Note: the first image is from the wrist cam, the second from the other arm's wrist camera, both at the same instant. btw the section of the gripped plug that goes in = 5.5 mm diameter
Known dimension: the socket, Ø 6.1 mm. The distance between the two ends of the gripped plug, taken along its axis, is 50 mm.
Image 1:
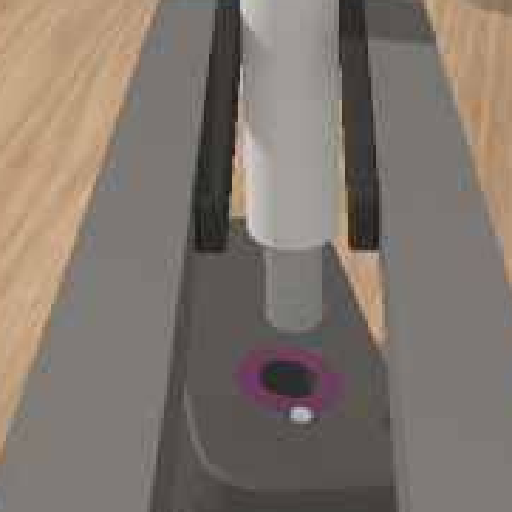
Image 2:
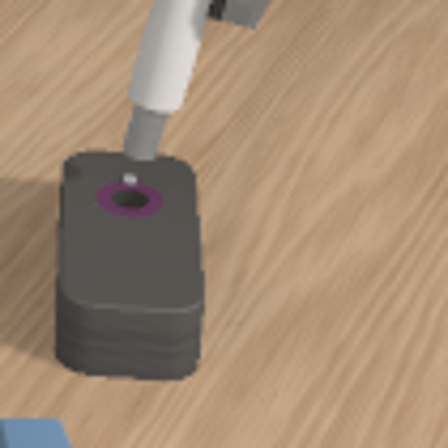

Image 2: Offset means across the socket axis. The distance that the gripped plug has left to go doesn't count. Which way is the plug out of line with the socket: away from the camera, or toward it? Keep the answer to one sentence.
It is out of line away from the camera.
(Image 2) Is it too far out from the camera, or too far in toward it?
Too far out from the camera, 1.2 mm.
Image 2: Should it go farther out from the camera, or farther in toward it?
Farther in toward the camera, 1.2 mm.
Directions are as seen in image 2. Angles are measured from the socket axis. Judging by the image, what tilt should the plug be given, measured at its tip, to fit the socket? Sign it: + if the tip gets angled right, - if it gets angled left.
9.9°
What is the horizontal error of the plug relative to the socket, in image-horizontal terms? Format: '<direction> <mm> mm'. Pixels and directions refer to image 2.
right 0.7 mm
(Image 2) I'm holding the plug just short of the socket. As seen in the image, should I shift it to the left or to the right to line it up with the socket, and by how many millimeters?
To the left, 0.7 mm
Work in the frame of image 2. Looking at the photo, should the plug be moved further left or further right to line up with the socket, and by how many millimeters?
Further left, 0.7 mm
